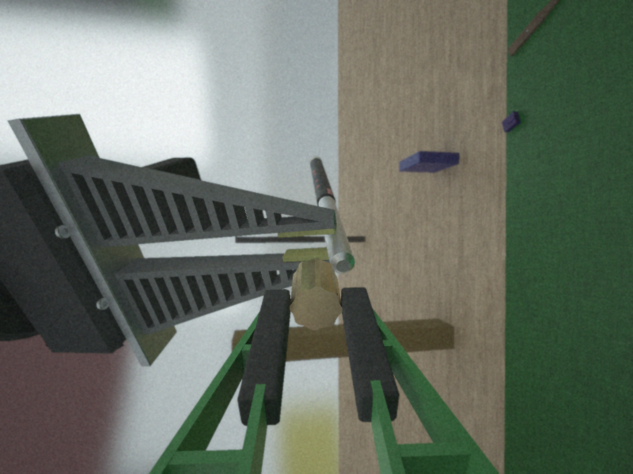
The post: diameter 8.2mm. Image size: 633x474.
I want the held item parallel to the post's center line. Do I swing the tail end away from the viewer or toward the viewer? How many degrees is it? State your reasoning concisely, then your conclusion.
If it were straight, the held item would be seen about 34° from end-on
It's seen about 31° from end-on
Its tail end leans 34 - 31 = 3° toward the viewer, so its leading end points away from the viewer
Final answer: Away, 3°
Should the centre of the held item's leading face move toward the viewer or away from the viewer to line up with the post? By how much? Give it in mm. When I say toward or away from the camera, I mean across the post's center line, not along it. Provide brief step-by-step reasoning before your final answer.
Leading end at (315, 277), post at (343, 266)
Gap along the axis ≈ 0.6 mm
Pushed straight on, it lands at (315, 276)
Its miss has a component of 5.0 px away from the viewer
Scale that way ≈ 2.61 px/mm
Offset = 5.0 / 2.61 = 1.9 mm
Final answer: Toward, 1.9 mm
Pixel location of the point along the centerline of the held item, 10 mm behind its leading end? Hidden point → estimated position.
(315, 294)
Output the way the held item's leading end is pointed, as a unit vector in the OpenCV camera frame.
[-0.02, -0.39, 0.92]
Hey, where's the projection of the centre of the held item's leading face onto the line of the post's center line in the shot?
(343, 267)
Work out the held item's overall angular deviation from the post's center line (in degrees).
4°
